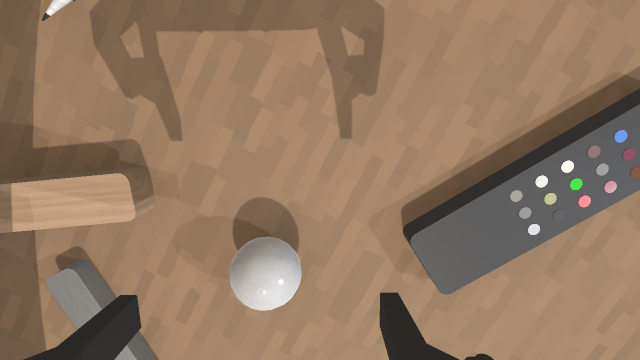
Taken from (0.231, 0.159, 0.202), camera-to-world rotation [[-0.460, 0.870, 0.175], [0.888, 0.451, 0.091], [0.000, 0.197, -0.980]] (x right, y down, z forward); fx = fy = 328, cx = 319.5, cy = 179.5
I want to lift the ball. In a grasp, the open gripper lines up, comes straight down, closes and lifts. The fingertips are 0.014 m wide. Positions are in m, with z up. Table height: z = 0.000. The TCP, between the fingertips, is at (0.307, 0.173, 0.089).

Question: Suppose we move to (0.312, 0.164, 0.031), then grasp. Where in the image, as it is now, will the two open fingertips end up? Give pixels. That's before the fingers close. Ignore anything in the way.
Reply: (177, 250) and (342, 248)

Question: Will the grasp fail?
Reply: Yes
